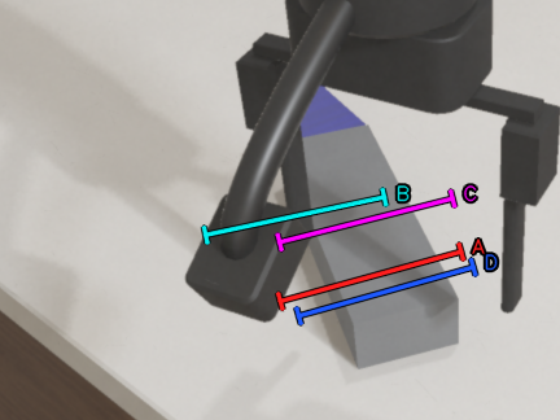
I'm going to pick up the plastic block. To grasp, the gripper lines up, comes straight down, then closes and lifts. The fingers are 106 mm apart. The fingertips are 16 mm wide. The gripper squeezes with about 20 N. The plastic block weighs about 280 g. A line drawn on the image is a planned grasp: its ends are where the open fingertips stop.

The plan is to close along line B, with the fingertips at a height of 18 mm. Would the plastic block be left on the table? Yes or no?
Yes
